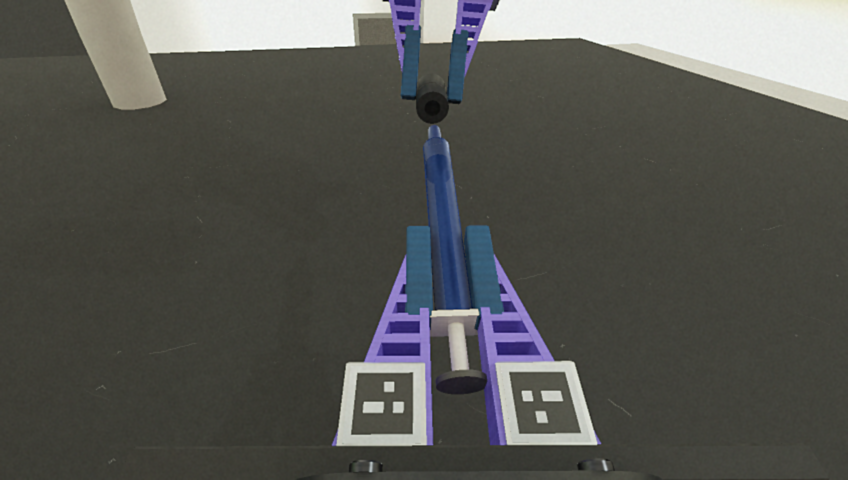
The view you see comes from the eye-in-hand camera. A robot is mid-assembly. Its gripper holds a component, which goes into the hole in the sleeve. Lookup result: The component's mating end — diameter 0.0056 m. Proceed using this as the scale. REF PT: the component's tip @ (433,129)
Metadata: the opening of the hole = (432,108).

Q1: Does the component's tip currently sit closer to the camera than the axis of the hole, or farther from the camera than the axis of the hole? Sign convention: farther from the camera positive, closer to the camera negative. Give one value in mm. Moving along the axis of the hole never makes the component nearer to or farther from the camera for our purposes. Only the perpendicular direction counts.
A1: +3.3
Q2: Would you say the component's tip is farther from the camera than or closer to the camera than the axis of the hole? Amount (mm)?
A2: Farther, 3.3 mm
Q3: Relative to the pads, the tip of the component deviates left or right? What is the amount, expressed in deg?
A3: Left, 2 degrees
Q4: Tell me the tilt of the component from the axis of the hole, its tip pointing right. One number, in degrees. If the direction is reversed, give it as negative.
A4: -1
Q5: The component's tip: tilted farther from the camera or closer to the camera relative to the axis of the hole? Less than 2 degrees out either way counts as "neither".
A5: Closer
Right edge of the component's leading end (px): (439,129)
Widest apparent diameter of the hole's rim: 16 px
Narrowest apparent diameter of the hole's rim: 16 px
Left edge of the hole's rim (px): (424,109)
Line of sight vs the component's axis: 33 degrees
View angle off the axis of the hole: 22 degrees
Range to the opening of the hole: 17.0 cm
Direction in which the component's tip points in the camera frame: [-0.03, -0.76, 0.65]
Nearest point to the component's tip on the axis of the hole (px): (433,122)
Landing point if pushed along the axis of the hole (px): (432,115)
